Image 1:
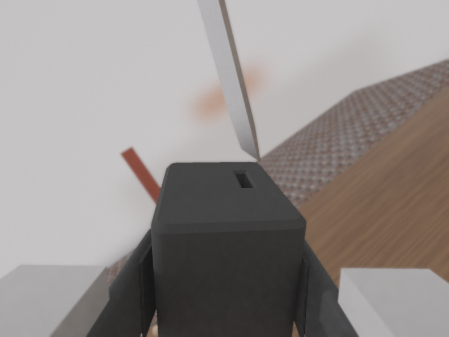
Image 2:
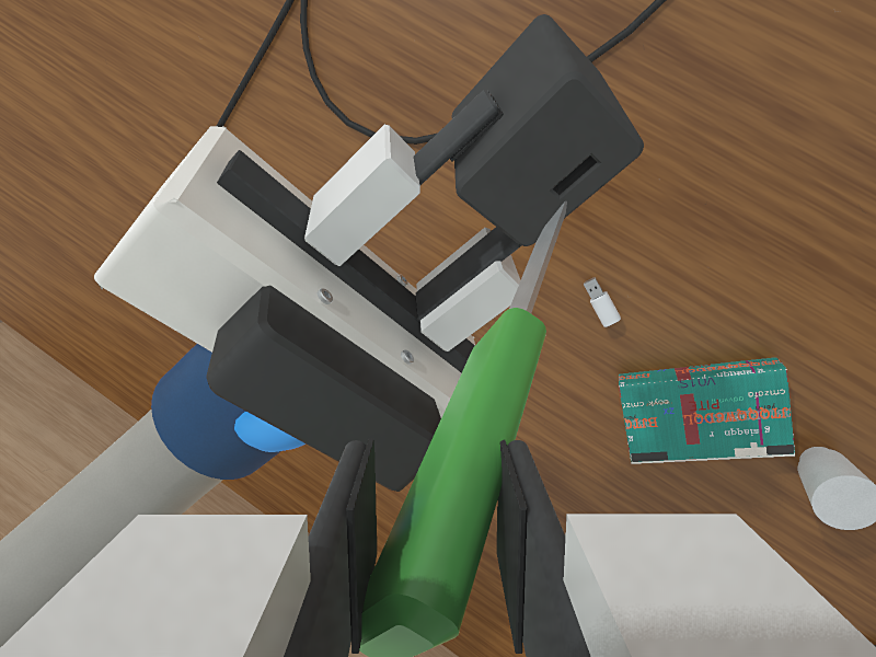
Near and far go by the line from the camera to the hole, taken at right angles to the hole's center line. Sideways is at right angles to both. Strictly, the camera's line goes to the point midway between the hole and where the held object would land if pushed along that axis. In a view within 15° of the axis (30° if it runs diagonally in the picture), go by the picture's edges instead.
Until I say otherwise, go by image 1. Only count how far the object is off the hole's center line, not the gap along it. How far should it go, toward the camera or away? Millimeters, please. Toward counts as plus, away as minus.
-7.9 mm

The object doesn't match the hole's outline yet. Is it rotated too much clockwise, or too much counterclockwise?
It's rotated too much counterclockwise.

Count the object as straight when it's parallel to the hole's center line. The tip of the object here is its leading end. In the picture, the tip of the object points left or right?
right

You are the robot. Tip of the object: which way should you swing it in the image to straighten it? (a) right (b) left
b

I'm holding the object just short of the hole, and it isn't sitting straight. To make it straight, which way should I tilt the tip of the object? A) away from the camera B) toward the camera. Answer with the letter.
B

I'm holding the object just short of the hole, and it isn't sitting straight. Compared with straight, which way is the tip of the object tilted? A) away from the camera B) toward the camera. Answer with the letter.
A

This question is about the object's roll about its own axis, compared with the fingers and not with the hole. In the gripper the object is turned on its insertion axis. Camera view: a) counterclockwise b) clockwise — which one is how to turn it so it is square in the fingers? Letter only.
a

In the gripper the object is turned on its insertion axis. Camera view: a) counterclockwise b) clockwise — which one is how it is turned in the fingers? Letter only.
b

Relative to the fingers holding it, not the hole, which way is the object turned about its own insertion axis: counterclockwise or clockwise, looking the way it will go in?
Clockwise

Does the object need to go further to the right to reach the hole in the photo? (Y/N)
N

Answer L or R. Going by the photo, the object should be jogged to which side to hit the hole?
L
